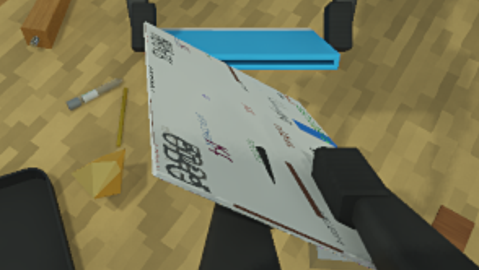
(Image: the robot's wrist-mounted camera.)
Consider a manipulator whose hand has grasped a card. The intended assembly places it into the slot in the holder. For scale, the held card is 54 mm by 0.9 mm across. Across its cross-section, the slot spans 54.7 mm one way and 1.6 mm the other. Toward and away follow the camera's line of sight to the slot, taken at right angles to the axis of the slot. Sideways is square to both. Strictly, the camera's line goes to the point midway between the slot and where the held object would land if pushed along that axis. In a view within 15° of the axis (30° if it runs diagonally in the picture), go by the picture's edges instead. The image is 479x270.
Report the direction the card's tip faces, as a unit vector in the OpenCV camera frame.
[-0.08, -0.42, 0.90]
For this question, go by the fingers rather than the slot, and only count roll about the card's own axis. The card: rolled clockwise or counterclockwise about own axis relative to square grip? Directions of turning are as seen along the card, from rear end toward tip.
Clockwise
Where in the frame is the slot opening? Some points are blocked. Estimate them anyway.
x=245, y=62
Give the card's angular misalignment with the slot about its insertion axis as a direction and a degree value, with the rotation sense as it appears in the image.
clockwise 29 deg
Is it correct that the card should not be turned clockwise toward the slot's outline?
Yes
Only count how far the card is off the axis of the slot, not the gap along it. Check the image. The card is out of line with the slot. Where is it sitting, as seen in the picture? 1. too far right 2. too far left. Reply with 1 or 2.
2
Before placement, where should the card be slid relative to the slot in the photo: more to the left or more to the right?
It should be slid more to the right.
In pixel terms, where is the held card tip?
x=225, y=64
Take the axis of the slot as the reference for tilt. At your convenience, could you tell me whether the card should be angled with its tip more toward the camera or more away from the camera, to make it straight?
Away
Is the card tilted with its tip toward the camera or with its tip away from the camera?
It's tilted 2° with its tip toward the camera.
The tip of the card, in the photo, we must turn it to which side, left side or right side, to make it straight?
right
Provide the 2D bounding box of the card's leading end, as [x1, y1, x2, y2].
[148, 23, 295, 102]
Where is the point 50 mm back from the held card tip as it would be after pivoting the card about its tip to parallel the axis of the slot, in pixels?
x=242, y=134
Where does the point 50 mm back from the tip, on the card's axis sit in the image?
x=266, y=136
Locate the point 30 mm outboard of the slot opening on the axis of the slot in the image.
x=258, y=95
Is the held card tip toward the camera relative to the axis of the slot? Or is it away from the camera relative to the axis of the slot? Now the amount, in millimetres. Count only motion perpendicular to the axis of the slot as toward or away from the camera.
Toward, 3 mm
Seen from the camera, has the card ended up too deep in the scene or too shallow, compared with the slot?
Too shallow
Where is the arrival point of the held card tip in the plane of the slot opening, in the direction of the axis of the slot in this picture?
x=223, y=59
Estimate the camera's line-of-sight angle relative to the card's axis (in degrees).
20°
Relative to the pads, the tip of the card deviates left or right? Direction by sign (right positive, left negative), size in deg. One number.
-6
